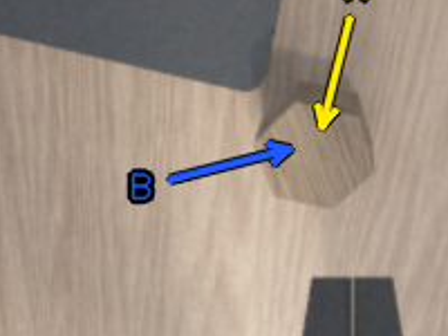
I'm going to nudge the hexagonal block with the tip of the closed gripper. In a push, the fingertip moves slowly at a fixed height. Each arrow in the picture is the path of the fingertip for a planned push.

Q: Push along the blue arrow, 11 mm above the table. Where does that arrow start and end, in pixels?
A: From (171, 179) to (289, 149)

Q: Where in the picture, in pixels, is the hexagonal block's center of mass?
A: (316, 144)

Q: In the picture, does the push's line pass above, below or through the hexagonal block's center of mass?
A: Through it

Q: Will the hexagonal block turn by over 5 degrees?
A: No.
